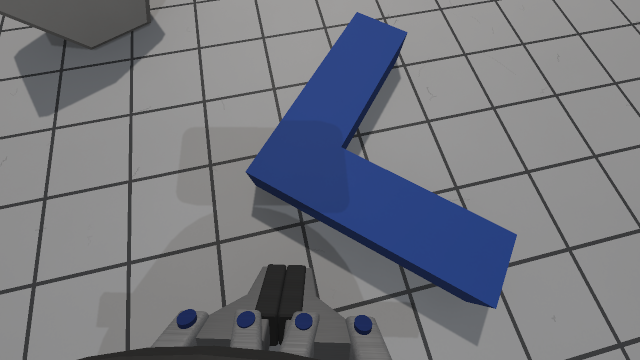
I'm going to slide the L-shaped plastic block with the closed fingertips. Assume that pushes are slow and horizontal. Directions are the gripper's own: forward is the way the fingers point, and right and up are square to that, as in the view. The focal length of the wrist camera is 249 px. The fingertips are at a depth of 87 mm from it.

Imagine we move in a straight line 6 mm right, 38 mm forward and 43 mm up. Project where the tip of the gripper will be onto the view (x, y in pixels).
(311, 134)

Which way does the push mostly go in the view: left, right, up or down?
up

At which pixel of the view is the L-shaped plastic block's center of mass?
(360, 151)

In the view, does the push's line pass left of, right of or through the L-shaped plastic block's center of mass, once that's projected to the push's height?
Left of it

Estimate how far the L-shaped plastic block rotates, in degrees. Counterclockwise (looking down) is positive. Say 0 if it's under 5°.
-19

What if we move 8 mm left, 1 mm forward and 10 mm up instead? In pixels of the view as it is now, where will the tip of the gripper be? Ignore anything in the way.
(265, 251)
